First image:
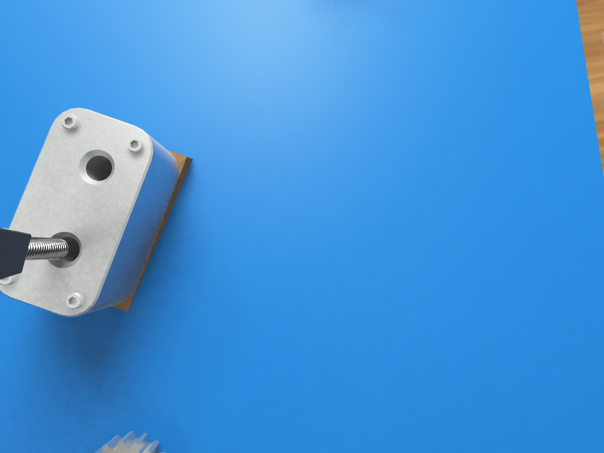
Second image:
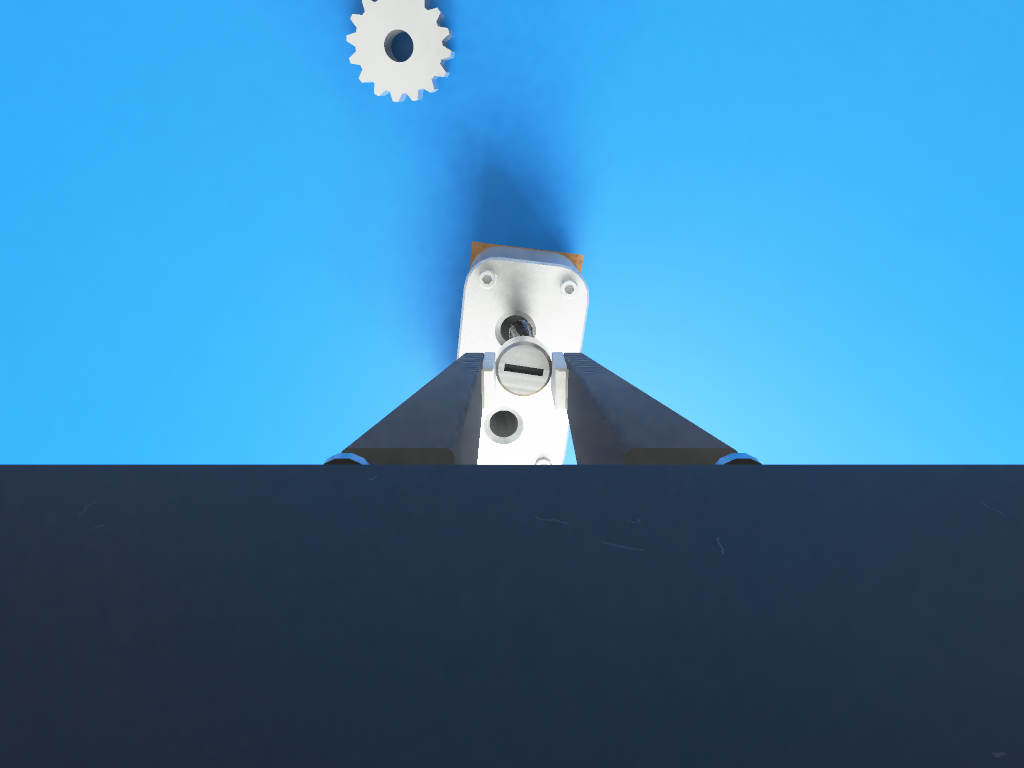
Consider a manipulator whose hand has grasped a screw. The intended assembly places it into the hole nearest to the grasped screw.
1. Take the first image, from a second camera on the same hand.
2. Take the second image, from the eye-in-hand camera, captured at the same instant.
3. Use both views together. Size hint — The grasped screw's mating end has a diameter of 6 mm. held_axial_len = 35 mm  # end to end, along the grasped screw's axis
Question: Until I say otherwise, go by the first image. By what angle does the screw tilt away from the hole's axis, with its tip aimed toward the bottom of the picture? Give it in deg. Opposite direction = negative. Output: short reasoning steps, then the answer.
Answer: Tip at (58, 248)
10 mm back along its center line: (36, 248)
If it were straight, that would be at (36, 248)
The difference has a component of 0.0 px toward the bottom of the picture
At about 3.88 px/mm, that's 0.0 / 3.88 = 0.0 mm
Its rear end leans asin(0.0 / 10) = 0° that way
Answer: 0
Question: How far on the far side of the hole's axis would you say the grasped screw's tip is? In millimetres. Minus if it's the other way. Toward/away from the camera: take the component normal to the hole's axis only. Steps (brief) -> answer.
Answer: The first image: tip at (58, 248), hole at (63, 249)
The second image: tip at (520, 331), hole at (515, 331)
Let g be the gap along the axis, d the offset away from the first image's camera, and s the offset downward in the first image
s ≈ -0.3 mm
In the first image it looks 1.2 mm out along the axis: 0.49 g + 0.87 d = 1.2
In the second image it looks 1.3 mm across the axis (right is positive): 0.99 d - 0.16 s = 1.3
Solving: g = 0.2 mm, d = 1.3 mm
Answer: 1.3
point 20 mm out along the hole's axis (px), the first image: (14, 249)
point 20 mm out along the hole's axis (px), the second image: (516, 351)
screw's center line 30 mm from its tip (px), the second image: (523, 363)
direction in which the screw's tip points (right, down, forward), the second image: [0.00, -0.28, 0.96]
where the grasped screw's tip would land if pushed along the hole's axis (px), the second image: (520, 331)
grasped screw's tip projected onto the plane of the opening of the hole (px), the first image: (59, 248)
